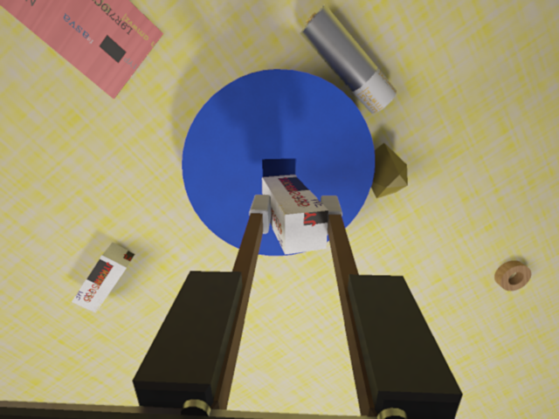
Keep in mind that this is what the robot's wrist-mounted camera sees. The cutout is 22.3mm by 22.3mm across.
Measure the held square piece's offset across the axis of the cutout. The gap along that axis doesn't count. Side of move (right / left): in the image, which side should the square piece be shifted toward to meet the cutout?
Right

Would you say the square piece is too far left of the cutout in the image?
Yes

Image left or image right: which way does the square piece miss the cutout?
Image left

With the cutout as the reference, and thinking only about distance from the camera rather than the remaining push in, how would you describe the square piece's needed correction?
Closer to the camera

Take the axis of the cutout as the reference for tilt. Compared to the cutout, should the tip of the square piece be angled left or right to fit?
Right.

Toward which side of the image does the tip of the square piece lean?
Left

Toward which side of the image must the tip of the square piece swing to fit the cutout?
Right
